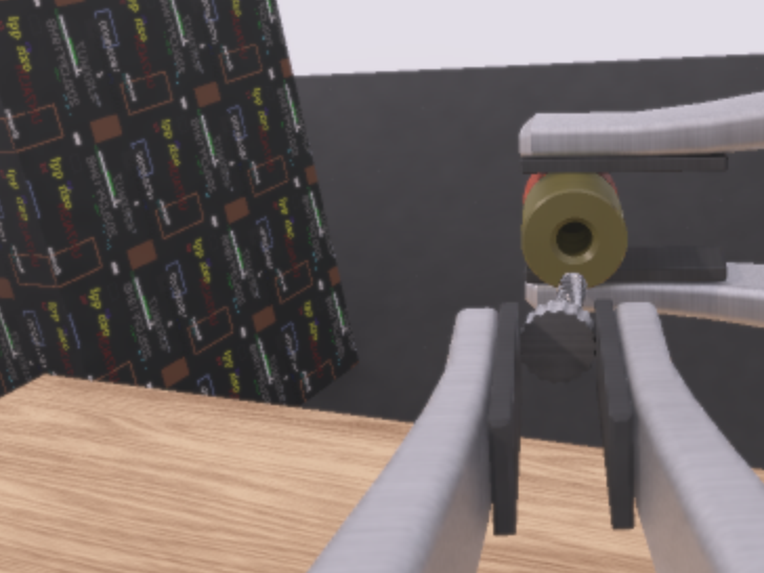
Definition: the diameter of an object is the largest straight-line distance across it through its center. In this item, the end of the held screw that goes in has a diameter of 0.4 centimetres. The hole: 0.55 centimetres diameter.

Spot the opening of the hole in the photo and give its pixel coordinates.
(574, 241)
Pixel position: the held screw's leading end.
(573, 285)
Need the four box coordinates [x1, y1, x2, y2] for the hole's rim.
[556, 223, 592, 258]
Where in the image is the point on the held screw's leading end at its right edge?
(587, 284)
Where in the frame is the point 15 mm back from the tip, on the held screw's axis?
(562, 325)
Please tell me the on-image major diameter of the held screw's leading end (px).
28
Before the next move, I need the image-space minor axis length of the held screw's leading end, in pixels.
27
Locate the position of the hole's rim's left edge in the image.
(556, 242)
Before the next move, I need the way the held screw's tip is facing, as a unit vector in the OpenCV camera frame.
[0.05, -0.25, 0.97]
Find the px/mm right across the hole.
6.8
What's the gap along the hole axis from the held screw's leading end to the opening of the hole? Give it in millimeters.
9.1 mm
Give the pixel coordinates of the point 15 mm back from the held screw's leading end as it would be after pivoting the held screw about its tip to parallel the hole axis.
(576, 324)
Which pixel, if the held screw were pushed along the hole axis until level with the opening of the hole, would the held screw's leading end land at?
(571, 264)
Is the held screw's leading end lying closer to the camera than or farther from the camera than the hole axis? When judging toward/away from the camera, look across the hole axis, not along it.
Farther
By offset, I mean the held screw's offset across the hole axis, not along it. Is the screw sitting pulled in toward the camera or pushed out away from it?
Pushed out away from the camera, 3.6 mm.
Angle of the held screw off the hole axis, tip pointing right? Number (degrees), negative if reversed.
7
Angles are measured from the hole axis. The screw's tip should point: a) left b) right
a
